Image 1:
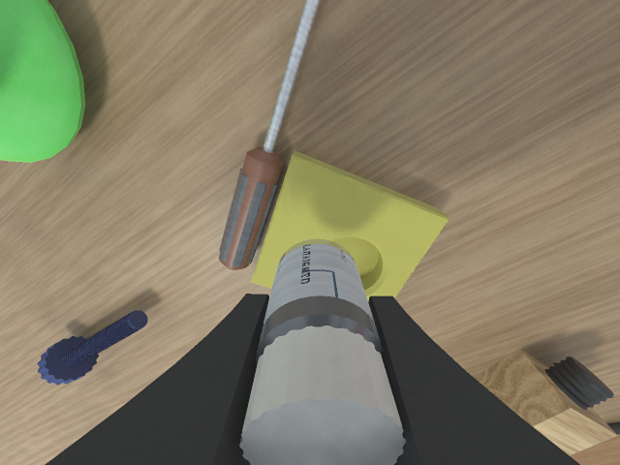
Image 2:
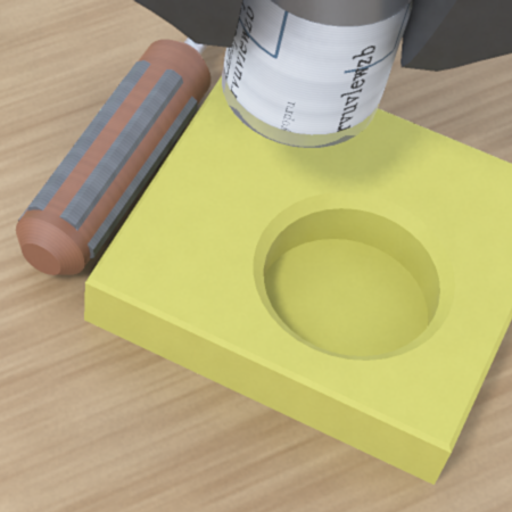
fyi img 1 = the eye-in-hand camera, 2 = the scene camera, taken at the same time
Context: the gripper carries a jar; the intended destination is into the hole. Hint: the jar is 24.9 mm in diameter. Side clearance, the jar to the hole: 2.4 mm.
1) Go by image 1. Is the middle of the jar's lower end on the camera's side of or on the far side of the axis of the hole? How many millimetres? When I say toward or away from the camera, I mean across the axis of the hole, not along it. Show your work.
Image 1: leading end at [316, 271], hole at [349, 270]
Image 2: leading end at [298, 95], hole at [353, 273]
Let g be the gap along the axis, d the offset away from image 1's camera, and s the offset to the right in image 1
s ≈ -11.8 mm
In image 1 it looks -1.1 mm out along the axis: 0.56 g + 0.83 d + 0.08 s = -1.1
In image 2 it looks 24.3 mm out along the axis: 0.58 g - 0.77 d + 0.27 s = 24.3
Solving: g = 24.9 mm, d = -17.0 mm
Final answer: 17.0 mm to the camera's side

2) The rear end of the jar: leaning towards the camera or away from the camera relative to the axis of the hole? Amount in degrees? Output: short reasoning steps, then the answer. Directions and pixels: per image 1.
If it were straight, the jar would be seen about 34° from end-on
It's seen about 33° from end-on
Its rear end leans 34 - 33 = 1° towards the camera, so its leading end points away from the camera
Final answer: 1 degree towards

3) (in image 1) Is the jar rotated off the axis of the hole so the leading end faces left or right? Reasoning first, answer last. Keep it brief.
Leading end at [316, 271]
30 mm back along its center line: [319, 351]
If it were straight, that would be at [314, 353]
The difference has a component of 5.2 px right
At about 4.83 px/mm, that's 5.2 / 4.83 = 1.1 mm
Its rear end leans asin(1.1 / 30) = 2° that way, so its leading end points left
Final answer: left
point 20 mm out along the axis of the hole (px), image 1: [354, 300]
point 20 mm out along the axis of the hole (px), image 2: [376, 201]
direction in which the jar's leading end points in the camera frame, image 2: [-0.07, 0.54, 0.84]
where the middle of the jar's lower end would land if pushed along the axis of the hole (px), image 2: [277, 190]
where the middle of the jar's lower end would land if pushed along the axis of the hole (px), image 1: [317, 237]
